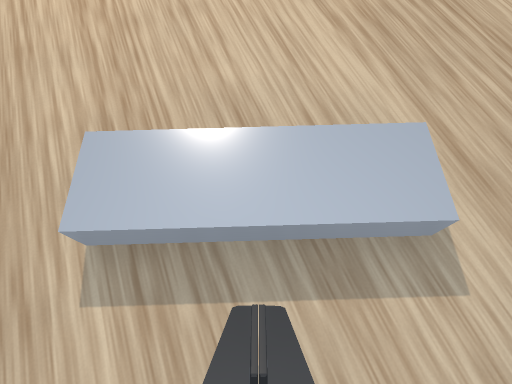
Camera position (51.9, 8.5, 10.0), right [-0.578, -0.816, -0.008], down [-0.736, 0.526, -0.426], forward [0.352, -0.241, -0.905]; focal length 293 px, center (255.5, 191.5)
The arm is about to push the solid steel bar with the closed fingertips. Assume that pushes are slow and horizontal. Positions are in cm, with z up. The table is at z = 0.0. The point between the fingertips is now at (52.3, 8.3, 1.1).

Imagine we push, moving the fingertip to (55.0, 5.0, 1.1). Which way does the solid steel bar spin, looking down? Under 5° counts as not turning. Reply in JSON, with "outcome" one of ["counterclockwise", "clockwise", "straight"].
{"outcome": "counterclockwise"}

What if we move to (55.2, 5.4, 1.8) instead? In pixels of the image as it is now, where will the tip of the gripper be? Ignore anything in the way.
(280, 173)
